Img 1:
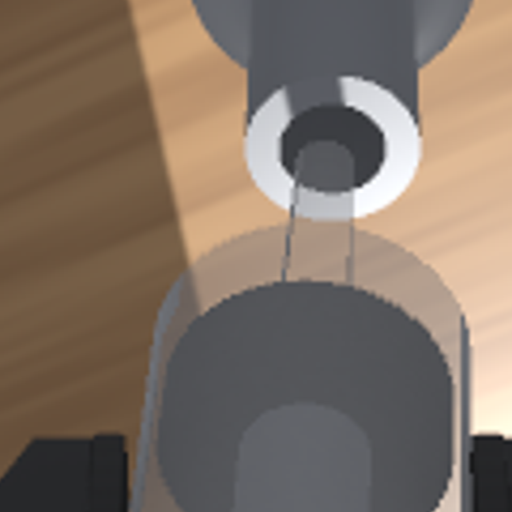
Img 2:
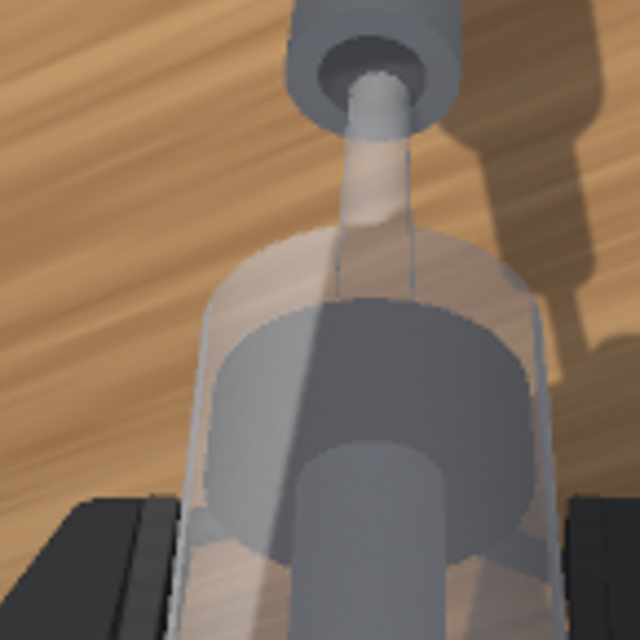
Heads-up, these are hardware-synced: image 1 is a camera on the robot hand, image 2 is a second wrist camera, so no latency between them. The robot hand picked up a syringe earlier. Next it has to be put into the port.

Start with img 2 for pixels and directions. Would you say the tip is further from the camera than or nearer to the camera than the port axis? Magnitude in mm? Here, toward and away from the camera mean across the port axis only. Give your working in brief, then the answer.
Img 2: tip at (378, 93), port at (372, 77)
Img 1: tip at (324, 163), port at (332, 149)
Let g be the gap along the axis, d the offset away from img 2's camera, and s the offset to the right in img 2
s ≈ 0.6 mm
In img 2 it looks 1.1 mm out along the axis: 0.67 g + 0.75 d = 1.1
In img 1 it looks 1.1 mm out along the axis: 0.58 g - 0.81 d - 0.1 s = 1.1
Solving: g = 1.8 mm, d = -0.1 mm
Answer: Nearer, 0.1 mm

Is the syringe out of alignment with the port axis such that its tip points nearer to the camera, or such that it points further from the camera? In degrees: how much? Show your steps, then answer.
If it were straight, the syringe would be seen about 42° from end-on
It's seen about 43° from end-on
Its tail end leans 43 - 42 = 1° further from the camera, so its tip points nearer to the camera
Answer: Nearer, 1 degree

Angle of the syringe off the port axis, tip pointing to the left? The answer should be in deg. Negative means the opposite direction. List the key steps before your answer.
Tip at (378, 93)
30 mm back along its center line: (371, 432)
If it were straight, that would be at (353, 426)
The difference has a component of 19.1 px to the right
At about 16.41 px/mm, that's 19.1 / 16.41 = 1.2 mm
Its tail end leans asin(1.2 / 30) = 2° that way, so its tip points to the left
Answer: 2

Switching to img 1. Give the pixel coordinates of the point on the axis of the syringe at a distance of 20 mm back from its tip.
(313, 326)

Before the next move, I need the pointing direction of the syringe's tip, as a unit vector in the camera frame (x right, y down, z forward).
[0.05, -0.67, 0.74]

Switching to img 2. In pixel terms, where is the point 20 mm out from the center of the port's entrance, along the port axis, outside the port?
(355, 279)

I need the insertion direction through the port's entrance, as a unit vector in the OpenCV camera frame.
[-0.01, -0.62, 0.79]

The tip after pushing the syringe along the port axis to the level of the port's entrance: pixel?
(380, 77)

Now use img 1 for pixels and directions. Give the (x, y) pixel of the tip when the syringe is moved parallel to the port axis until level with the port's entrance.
(324, 149)
